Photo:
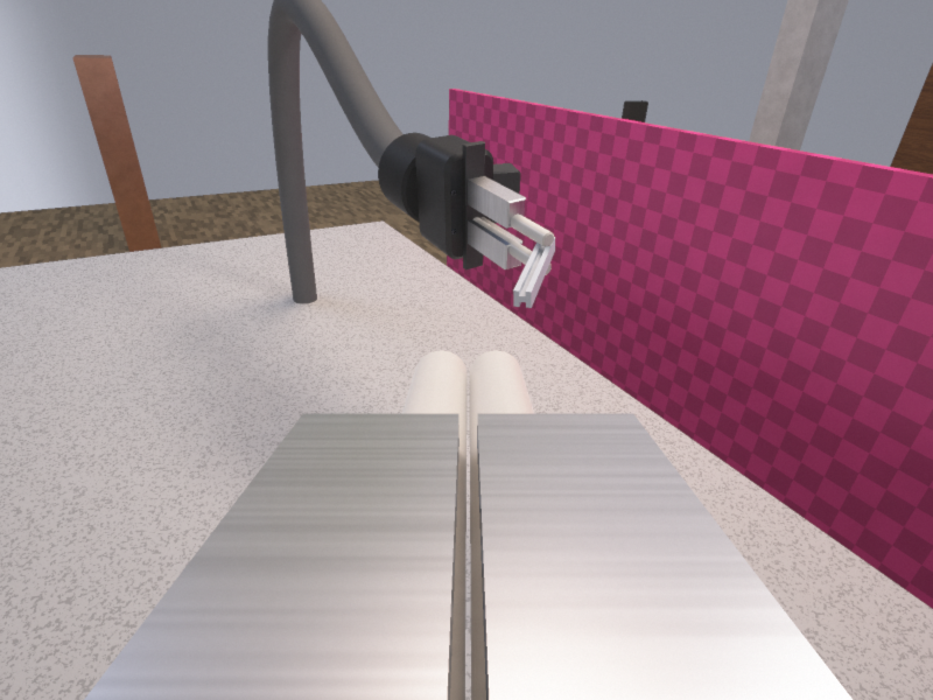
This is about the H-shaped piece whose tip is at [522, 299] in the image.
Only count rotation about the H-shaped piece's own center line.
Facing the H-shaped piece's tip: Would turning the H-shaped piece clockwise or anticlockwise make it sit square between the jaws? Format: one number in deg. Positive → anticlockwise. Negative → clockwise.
-4
